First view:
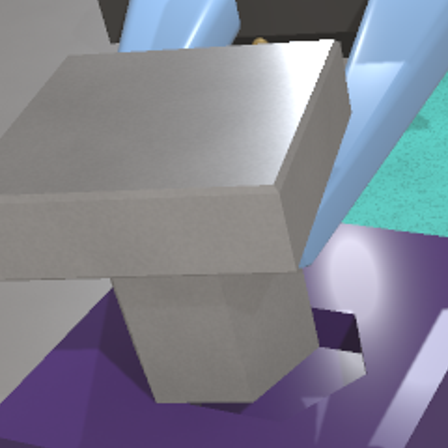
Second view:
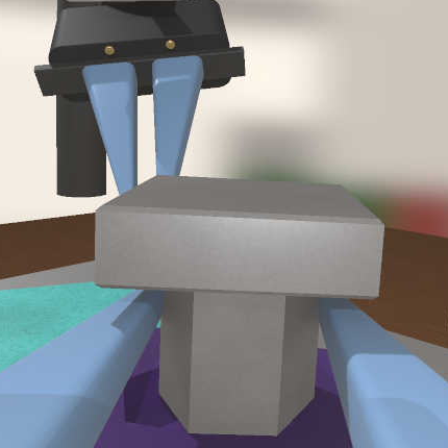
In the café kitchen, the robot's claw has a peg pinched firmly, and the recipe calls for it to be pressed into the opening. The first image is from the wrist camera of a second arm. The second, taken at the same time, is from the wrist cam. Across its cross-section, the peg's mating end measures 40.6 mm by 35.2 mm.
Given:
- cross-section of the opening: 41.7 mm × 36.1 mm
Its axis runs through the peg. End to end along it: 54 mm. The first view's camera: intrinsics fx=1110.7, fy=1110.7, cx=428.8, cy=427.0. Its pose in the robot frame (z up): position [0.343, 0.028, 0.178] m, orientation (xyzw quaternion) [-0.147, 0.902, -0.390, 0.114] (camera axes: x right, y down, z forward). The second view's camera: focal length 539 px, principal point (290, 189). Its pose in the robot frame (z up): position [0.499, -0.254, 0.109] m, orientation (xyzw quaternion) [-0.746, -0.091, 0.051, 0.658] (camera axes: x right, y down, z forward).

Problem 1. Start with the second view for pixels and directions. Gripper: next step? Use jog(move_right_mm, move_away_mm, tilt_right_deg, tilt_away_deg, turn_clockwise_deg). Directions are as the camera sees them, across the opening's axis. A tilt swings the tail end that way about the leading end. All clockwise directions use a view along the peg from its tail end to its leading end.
jog(-11.0, 3.5, -1, 0, 14)
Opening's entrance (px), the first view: (275, 357)
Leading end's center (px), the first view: (226, 348)
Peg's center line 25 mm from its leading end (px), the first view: (197, 247)
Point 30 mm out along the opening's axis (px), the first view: (246, 234)
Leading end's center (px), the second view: (237, 395)
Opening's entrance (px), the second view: (195, 391)
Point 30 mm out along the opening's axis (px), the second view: (197, 282)
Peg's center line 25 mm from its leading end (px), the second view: (241, 303)
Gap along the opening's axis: 0.5 mm
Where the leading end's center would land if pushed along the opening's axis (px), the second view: (236, 397)
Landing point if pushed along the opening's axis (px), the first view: (226, 349)
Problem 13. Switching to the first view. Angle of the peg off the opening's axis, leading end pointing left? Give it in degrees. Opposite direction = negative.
-1
